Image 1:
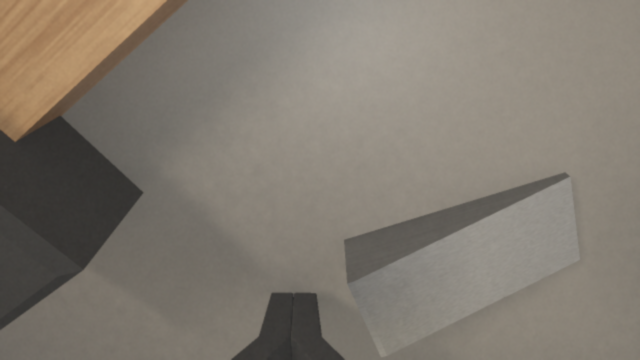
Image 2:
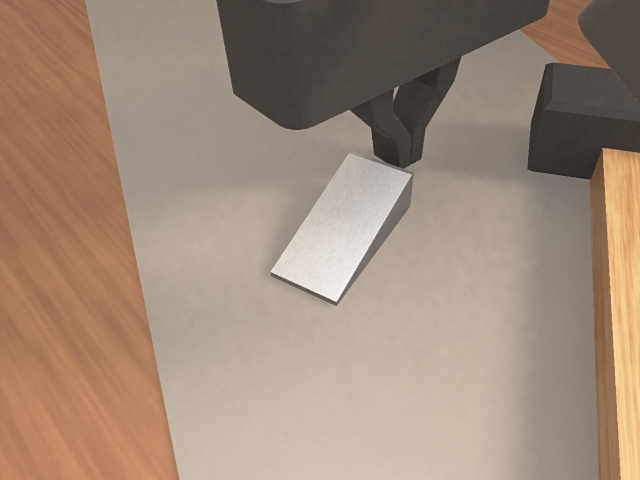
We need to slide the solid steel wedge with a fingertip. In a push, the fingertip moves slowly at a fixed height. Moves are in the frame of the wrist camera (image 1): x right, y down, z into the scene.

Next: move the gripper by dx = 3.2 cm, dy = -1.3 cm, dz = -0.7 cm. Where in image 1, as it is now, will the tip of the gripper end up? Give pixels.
(389, 280)

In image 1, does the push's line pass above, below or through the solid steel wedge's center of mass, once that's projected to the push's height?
Through it

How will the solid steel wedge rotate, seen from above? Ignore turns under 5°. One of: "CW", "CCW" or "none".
none
